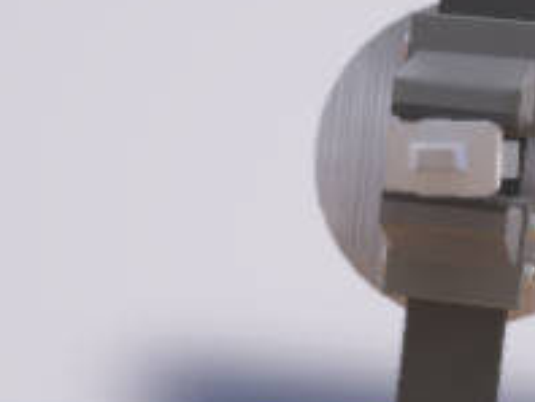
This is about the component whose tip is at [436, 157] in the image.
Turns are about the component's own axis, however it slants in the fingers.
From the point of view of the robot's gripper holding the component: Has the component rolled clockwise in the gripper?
yes
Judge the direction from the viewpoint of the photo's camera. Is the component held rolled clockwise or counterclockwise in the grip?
counterclockwise
